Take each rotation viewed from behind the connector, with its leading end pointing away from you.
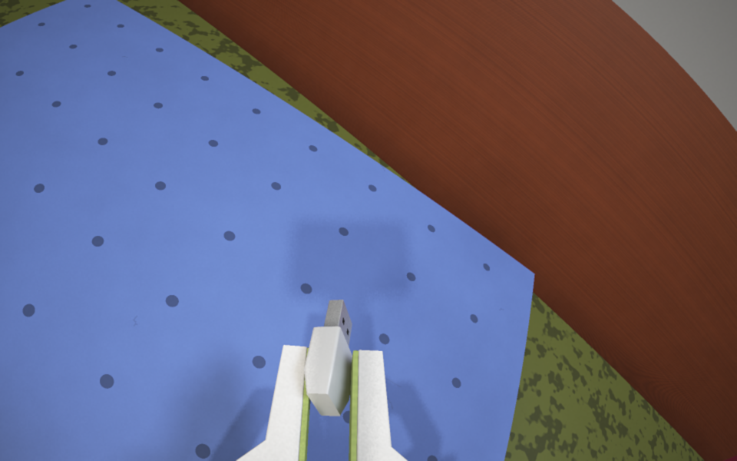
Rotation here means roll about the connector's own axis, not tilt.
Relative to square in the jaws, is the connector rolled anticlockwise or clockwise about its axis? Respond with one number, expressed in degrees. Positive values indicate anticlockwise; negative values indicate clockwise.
17
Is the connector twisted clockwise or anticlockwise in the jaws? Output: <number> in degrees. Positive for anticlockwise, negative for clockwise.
17
